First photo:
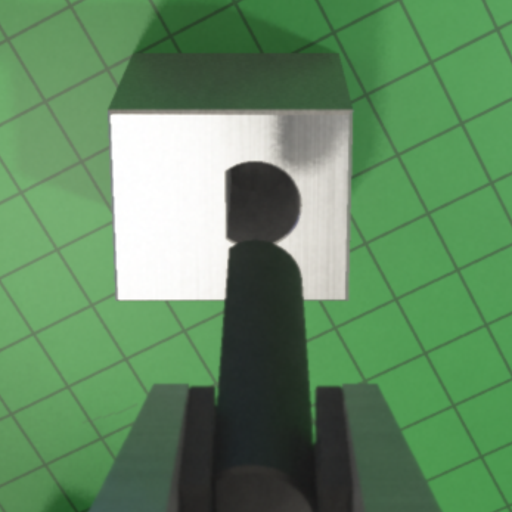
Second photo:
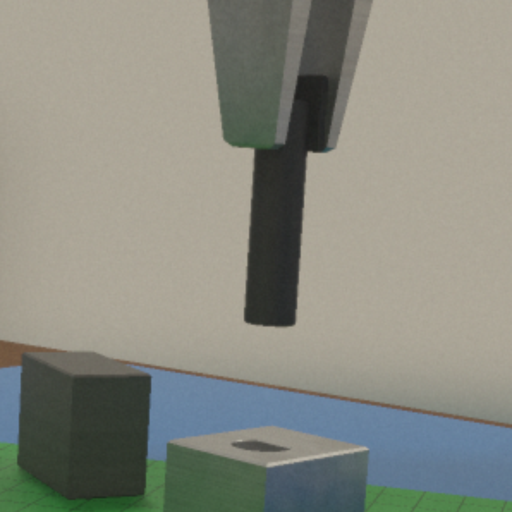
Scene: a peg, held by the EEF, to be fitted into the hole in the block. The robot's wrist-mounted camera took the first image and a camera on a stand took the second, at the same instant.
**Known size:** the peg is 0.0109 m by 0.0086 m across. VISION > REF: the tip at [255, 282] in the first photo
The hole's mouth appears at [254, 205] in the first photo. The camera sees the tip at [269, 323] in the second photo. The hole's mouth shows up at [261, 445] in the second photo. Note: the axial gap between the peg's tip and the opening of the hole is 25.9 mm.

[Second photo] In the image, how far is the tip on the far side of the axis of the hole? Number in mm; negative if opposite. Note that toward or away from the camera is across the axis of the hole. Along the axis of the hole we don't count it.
-0.5
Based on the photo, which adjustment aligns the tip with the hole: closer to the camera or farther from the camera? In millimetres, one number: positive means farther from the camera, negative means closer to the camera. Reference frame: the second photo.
0.5
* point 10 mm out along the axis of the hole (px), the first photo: [254, 233]
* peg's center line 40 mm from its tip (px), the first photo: [251, 482]
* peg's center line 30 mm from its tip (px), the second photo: [279, 178]
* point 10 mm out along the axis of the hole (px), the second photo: [264, 398]
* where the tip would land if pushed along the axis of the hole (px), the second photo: [261, 445]
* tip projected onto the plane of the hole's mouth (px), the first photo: [257, 202]
